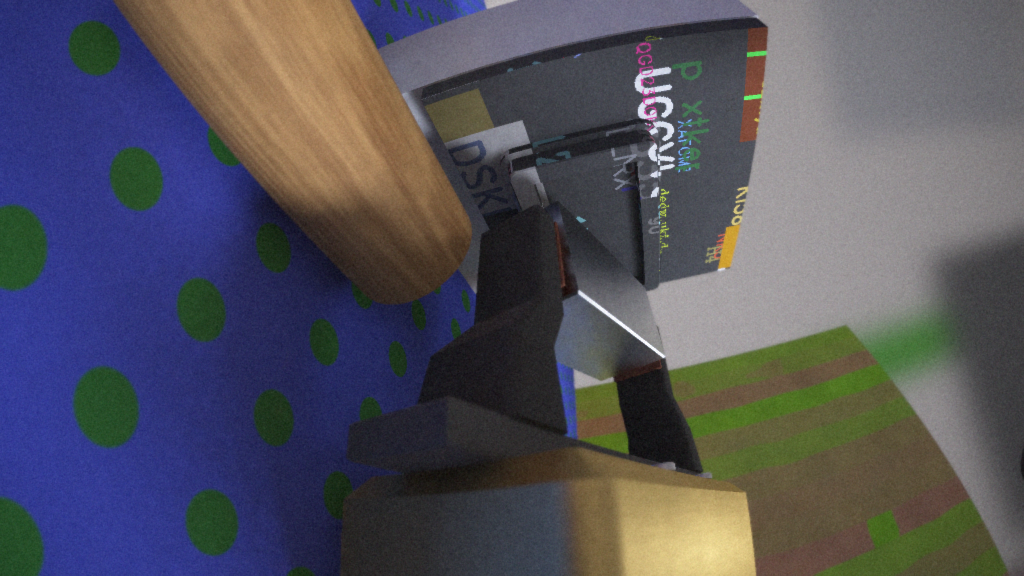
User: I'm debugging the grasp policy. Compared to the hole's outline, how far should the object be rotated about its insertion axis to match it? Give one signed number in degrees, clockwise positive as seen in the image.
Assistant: 21°
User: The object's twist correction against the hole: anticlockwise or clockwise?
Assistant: The twist correction is clockwise.
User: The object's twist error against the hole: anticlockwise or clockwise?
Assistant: The twist error is anticlockwise.
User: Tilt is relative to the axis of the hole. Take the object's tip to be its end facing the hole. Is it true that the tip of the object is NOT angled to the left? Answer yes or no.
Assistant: no
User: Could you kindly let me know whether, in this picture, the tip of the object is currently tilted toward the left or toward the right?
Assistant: The tip is tilted toward the left.
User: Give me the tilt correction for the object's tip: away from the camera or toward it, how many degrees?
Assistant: Away from the camera, 2°
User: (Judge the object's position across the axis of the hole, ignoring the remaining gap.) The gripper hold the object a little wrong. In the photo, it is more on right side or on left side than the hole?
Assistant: Left side
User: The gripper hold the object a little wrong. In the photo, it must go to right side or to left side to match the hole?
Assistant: Right side
